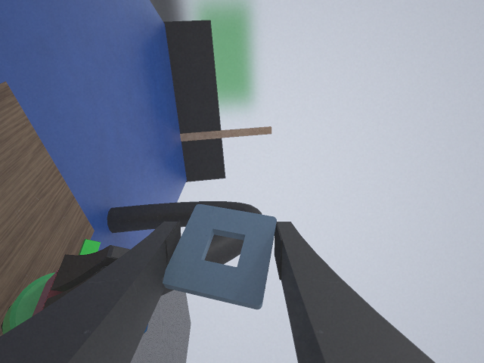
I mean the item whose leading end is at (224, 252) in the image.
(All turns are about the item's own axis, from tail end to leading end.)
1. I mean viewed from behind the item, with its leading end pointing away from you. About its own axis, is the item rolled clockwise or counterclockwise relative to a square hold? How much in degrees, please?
13° clockwise
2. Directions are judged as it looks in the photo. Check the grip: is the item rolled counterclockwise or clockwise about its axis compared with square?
clockwise
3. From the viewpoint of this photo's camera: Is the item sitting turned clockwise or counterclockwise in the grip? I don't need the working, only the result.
clockwise
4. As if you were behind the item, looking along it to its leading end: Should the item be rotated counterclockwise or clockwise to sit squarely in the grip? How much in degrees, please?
13° counterclockwise
